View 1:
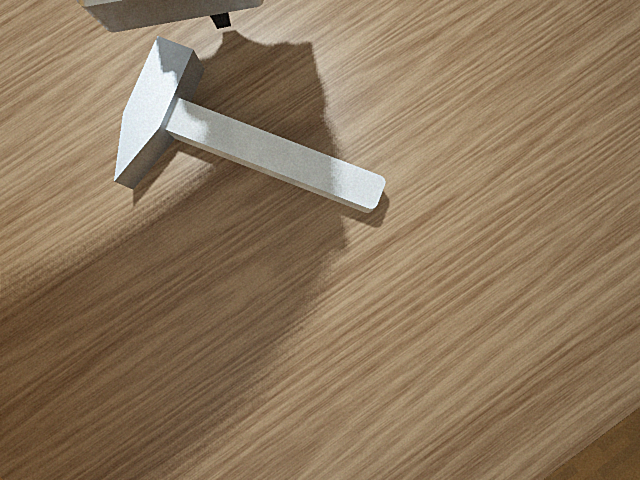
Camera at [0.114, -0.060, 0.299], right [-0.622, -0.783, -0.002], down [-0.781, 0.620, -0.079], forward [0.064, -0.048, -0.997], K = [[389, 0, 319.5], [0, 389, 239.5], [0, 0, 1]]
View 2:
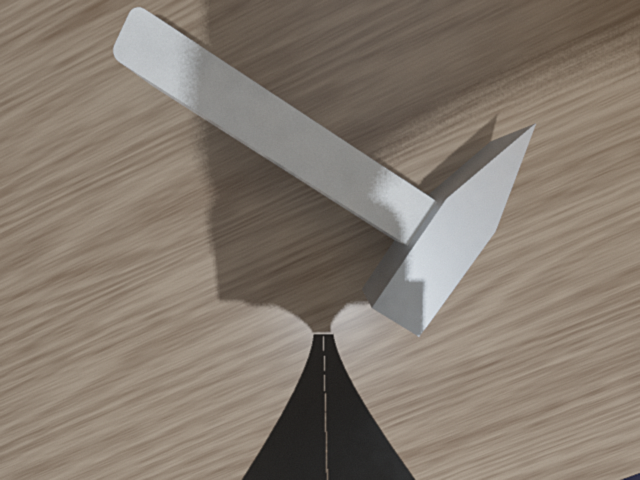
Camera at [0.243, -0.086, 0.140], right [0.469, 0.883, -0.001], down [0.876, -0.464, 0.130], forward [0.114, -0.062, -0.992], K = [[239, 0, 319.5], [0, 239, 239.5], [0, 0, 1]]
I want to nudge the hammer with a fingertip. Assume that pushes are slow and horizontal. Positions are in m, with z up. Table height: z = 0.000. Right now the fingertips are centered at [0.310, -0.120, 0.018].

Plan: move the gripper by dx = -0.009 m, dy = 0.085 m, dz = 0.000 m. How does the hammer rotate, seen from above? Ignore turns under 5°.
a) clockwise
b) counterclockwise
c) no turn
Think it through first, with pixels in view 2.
The push goes from [323, 346] to [460, 261].
In view 2, it goes mostly right.
The center of mass is at [420, 234].
The push's line passes below the center of mass.
Pushing right, below the center of mass, turns it counterclockwise.
Answer: b

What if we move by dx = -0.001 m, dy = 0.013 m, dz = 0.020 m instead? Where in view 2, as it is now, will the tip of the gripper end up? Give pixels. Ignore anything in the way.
[349, 356]

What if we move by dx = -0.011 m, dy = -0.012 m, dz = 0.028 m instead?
[287, 374]
